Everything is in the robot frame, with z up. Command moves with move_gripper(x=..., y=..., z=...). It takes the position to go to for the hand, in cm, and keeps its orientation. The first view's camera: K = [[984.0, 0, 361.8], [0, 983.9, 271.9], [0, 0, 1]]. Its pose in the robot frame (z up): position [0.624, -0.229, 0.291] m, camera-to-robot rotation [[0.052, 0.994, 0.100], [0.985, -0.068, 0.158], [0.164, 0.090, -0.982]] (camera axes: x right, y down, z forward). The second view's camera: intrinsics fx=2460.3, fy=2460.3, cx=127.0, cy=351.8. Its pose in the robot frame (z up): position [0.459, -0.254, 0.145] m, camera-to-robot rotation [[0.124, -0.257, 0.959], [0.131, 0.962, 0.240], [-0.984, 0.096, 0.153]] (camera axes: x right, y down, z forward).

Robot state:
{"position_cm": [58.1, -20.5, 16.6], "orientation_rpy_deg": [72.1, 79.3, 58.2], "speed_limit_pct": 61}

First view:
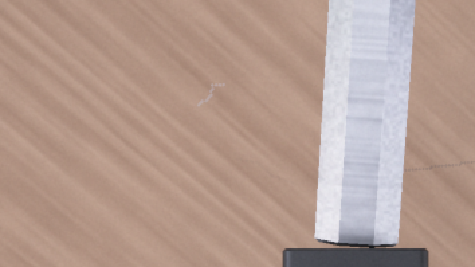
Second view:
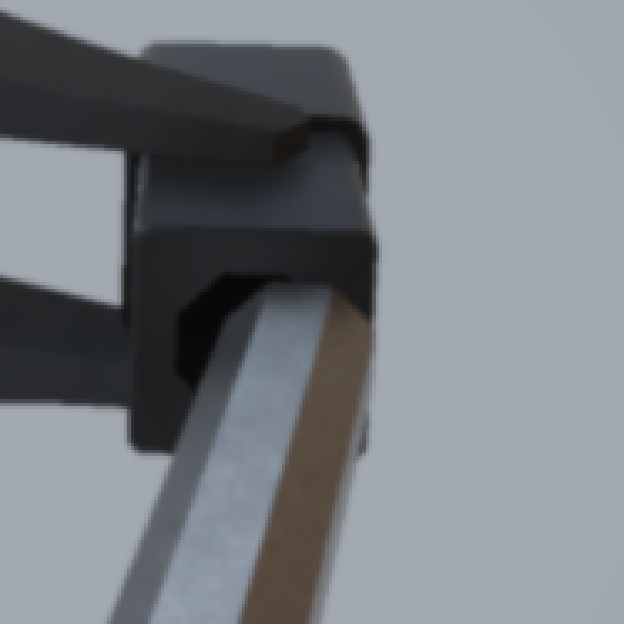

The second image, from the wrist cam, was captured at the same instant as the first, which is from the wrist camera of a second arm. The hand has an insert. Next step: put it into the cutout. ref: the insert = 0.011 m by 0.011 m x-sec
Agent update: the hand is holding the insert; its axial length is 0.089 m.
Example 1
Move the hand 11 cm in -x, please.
move_gripper(x=47.1, y=-20.5, z=16.6)
